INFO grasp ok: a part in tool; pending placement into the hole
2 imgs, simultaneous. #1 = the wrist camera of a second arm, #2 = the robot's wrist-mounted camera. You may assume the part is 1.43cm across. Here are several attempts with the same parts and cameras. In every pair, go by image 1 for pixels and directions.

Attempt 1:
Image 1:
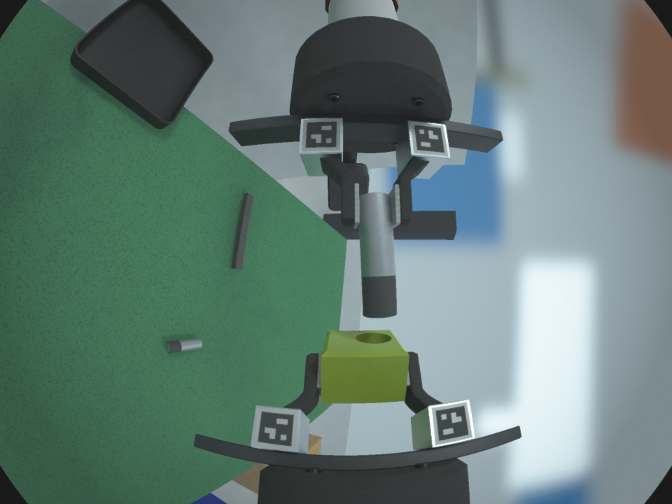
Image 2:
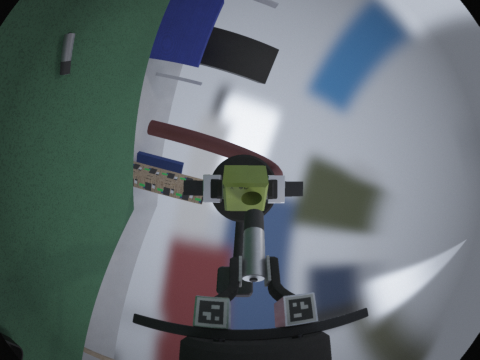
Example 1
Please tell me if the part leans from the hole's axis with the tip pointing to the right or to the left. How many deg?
right, 3°
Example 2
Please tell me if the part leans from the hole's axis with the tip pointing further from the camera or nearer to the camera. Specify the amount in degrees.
nearer, 2°
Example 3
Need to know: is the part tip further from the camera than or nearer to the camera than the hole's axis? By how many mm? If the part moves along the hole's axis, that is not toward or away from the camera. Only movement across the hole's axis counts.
nearer, 4.9 mm
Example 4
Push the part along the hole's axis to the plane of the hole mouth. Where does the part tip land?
(379, 341)

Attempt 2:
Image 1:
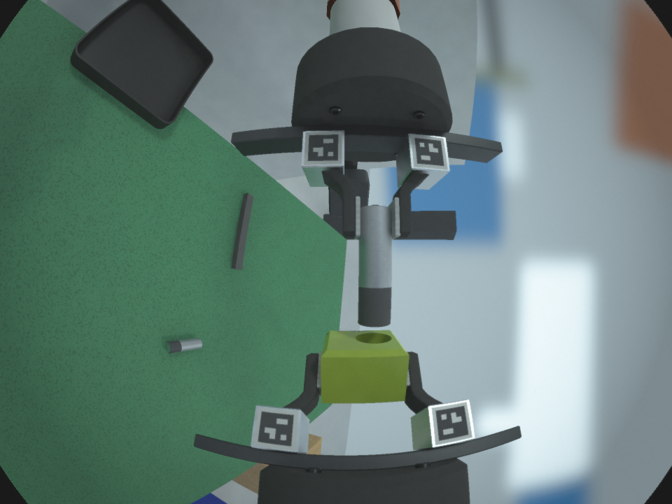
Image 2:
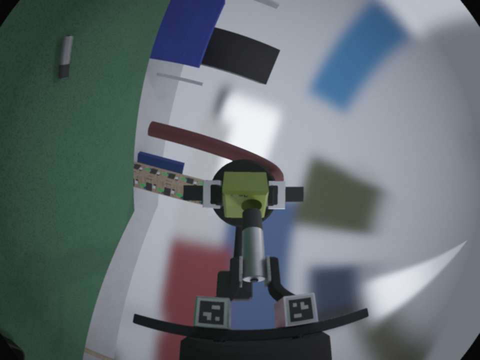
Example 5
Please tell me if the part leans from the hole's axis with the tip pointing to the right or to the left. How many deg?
0°
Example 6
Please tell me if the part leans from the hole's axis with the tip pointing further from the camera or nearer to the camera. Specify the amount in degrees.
0°
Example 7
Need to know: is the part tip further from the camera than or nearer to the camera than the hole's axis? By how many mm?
nearer, 0.5 mm
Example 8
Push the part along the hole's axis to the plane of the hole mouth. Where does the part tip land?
(373, 338)

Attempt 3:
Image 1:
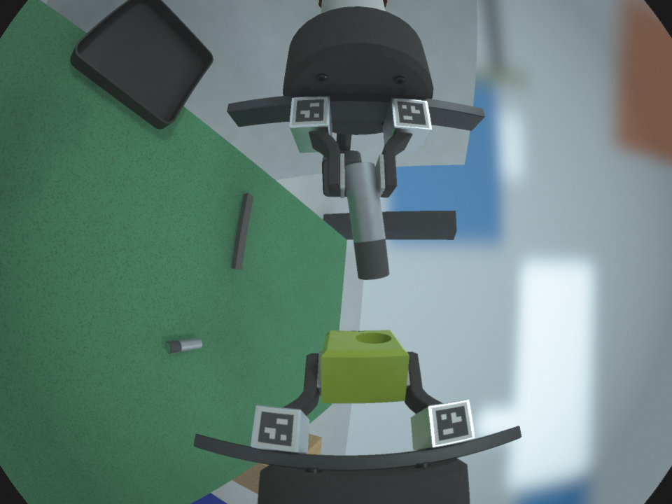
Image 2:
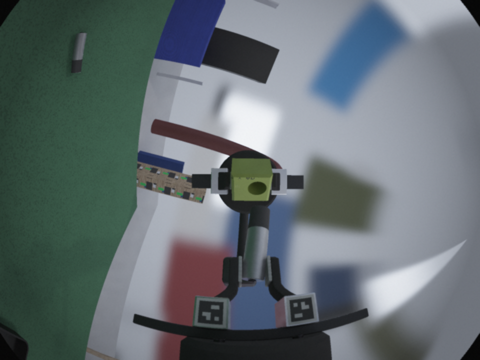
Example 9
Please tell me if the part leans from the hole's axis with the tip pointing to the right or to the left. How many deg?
right, 7°
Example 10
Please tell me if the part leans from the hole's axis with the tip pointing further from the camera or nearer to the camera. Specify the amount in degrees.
further, 9°
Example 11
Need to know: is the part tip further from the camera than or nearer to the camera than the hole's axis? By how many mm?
further, 5.1 mm
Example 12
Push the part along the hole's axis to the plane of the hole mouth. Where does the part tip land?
(372, 334)

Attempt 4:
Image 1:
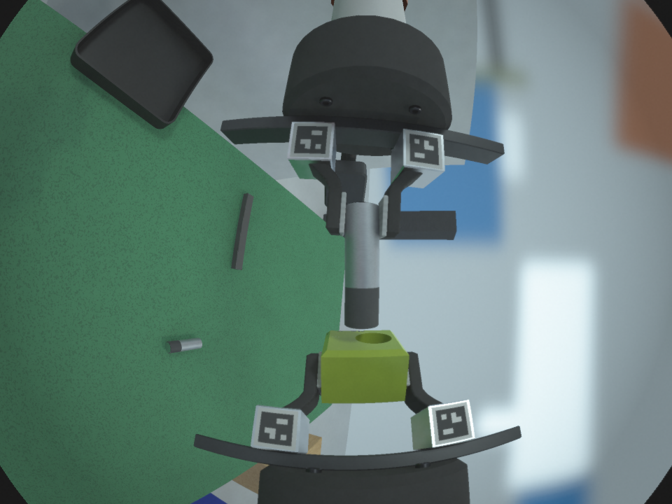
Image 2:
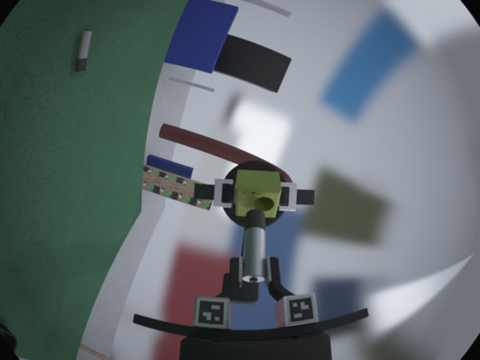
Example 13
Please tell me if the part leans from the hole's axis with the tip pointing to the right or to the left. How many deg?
0°
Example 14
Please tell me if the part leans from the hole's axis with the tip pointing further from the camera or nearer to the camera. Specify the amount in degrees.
0°
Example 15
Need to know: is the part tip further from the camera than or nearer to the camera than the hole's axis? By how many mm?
nearer, 4.8 mm
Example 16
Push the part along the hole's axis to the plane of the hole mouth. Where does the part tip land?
(361, 341)

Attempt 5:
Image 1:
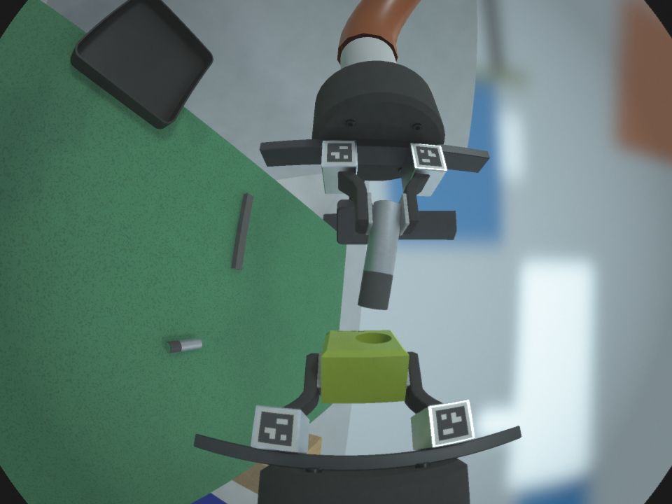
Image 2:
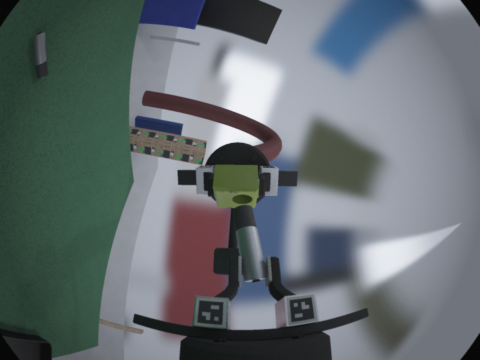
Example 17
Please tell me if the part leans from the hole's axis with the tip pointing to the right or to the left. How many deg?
left, 9°
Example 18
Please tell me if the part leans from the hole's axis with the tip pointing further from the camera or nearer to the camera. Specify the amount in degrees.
nearer, 5°
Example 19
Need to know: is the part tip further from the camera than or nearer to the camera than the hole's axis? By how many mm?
further, 7.9 mm
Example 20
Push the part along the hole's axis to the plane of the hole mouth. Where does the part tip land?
(371, 332)

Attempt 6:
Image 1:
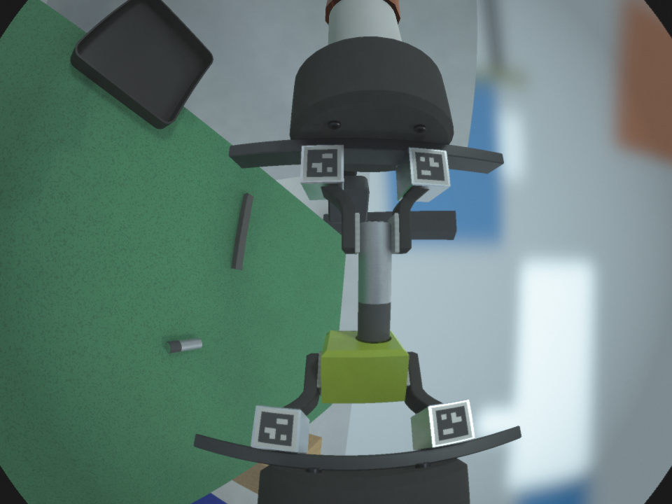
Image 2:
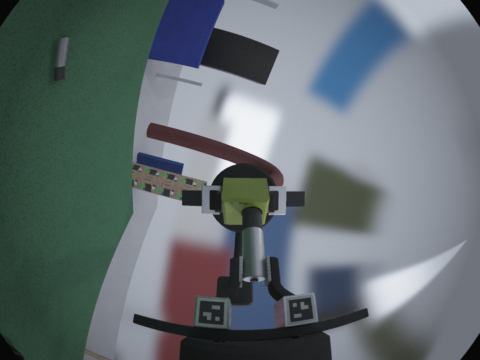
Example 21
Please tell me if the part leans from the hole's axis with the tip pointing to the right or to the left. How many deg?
0°
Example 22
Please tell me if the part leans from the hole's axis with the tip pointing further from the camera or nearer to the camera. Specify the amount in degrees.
0°
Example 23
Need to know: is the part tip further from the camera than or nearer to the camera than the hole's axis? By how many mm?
0.0 mm
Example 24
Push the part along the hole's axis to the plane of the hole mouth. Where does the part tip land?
(373, 337)
